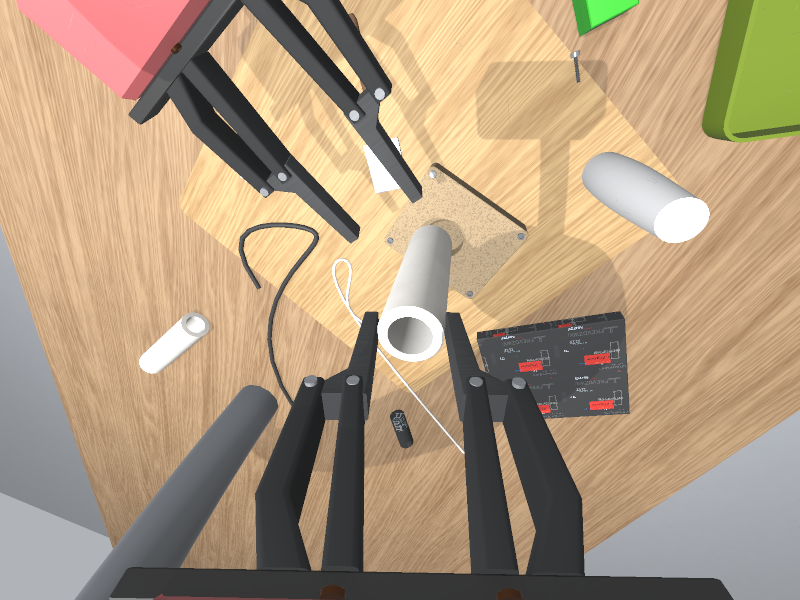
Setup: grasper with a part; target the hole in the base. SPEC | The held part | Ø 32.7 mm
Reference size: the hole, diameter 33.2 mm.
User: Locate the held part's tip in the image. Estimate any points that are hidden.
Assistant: (430, 245)
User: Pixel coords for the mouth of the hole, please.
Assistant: (443, 240)
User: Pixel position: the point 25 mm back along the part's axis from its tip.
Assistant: (428, 258)
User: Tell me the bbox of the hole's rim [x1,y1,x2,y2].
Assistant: [424, 221, 463, 258]
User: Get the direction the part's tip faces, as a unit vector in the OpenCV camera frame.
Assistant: [0.16, -0.49, 0.85]
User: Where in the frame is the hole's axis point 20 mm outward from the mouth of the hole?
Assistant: (441, 249)
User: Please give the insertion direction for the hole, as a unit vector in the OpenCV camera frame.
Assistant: [0.21, -0.49, 0.85]
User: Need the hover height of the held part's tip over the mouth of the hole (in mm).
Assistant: 30.8
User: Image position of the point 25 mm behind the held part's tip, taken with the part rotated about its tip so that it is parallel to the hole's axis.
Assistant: (426, 257)
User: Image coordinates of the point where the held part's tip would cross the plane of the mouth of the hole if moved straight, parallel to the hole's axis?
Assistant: (435, 232)
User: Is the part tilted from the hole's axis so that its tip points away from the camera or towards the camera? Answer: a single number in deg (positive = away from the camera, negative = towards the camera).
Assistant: 1
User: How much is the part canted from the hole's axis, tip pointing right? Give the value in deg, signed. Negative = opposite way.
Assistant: -3
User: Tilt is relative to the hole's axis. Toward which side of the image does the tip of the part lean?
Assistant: Left
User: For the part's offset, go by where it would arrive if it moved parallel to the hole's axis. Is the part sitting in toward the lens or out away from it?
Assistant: in
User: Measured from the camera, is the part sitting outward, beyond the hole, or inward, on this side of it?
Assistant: Inward
